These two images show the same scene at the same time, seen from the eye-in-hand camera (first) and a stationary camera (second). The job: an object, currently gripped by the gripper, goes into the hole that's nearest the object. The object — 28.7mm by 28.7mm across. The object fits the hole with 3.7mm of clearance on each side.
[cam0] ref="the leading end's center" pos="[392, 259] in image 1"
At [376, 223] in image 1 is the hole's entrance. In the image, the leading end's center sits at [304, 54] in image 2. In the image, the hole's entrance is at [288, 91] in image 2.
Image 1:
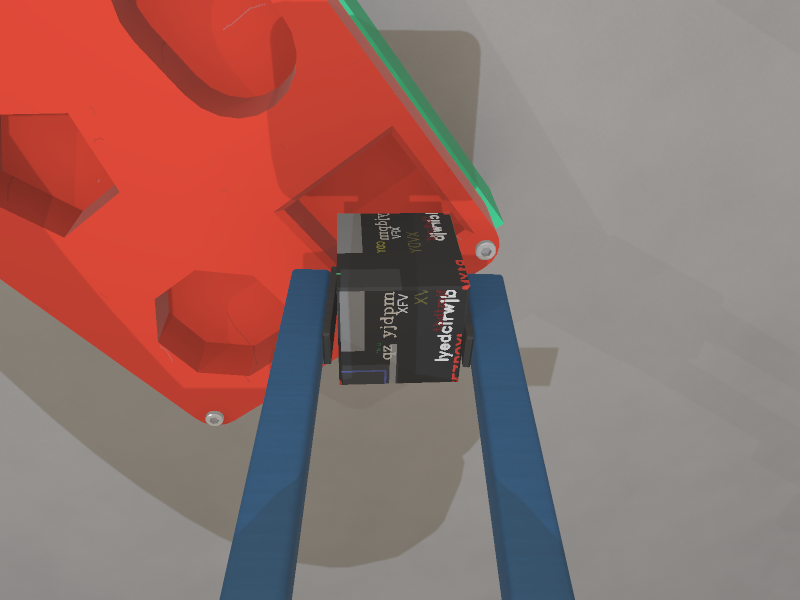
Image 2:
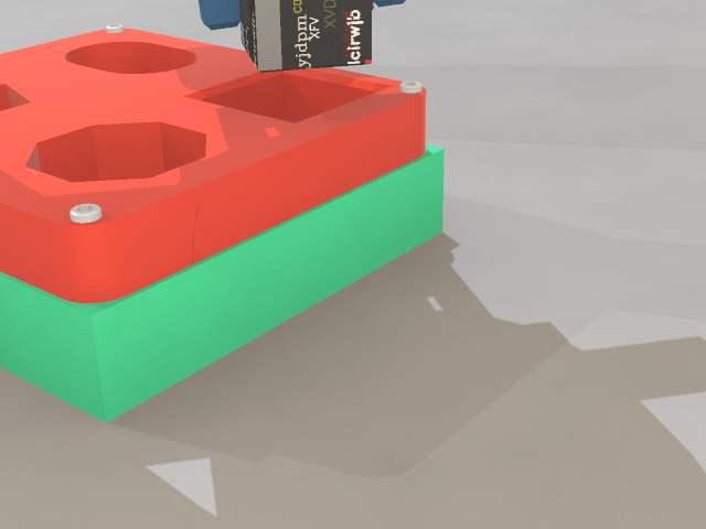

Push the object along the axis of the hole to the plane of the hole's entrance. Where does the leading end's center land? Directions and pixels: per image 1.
[389, 238]
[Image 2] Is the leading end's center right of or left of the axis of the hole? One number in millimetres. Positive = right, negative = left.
+4.6
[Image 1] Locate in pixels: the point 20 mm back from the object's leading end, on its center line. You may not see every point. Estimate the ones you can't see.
[397, 304]
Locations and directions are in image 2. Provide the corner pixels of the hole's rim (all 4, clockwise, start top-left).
[192, 95], [283, 66], [383, 86], [294, 120]
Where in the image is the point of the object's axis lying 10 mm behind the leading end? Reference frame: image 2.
[303, 15]
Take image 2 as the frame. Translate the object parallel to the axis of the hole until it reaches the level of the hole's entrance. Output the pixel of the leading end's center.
[305, 95]
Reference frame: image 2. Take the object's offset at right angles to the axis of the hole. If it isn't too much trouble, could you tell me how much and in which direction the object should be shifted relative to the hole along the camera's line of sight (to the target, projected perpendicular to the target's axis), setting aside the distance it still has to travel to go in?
4.2 mm away from the camera
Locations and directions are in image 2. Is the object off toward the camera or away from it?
toward
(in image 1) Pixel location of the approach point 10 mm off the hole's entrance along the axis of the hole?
[378, 241]
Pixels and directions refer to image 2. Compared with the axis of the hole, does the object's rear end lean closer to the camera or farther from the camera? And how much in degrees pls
0.7 degrees closer
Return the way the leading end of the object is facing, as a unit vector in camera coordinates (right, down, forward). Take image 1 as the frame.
[-0.08, -0.60, 0.80]
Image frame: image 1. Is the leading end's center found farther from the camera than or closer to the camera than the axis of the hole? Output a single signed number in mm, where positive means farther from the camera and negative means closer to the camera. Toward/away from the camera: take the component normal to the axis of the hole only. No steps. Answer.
+5.3
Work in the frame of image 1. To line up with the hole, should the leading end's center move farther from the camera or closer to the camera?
closer
